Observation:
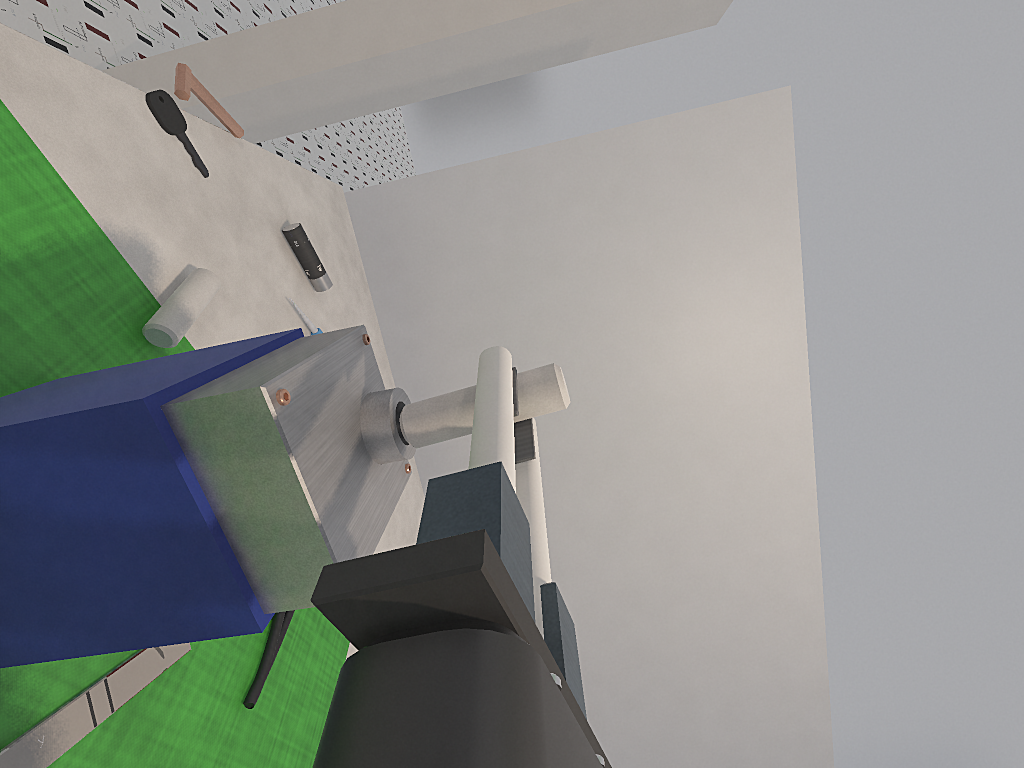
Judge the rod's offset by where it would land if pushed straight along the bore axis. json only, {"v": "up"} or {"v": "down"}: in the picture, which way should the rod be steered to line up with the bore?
{"v": "up"}
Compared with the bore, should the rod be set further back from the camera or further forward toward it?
Further back
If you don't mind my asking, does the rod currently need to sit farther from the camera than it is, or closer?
farther
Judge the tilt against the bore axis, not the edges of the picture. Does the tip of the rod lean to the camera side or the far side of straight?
It leans to the far side, by 3°.
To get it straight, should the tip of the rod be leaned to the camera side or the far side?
Lean it 3° to the camera side.
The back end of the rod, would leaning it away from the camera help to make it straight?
Yes
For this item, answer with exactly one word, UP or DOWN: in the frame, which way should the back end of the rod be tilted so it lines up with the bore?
DOWN
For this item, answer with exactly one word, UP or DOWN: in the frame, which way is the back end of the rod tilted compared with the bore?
UP
